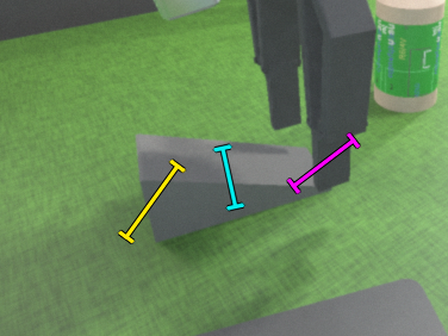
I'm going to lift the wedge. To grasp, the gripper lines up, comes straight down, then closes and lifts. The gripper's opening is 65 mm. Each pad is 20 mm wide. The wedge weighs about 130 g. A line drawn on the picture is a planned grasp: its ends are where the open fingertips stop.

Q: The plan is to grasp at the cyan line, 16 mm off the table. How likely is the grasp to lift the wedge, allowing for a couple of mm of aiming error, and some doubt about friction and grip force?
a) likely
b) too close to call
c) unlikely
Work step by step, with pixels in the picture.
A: Open fingertips: [222, 148] and [235, 206]
Way in: clear.
The fingers overlap it by 16 mm from their tips.
Width at the pads: 51 mm
Once gripped, the pads press on it head-on.
Weight: about 130 g
Center of mass: [213, 179], 10 mm horizontally from the middle of where it's gripped
The pads can hold that.
Answer: a
